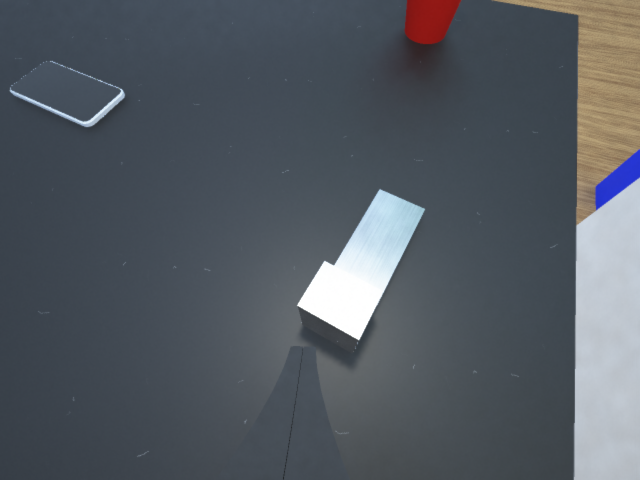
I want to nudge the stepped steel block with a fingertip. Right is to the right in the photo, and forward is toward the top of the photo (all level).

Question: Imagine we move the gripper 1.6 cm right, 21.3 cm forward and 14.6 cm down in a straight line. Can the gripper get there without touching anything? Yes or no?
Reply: Yes
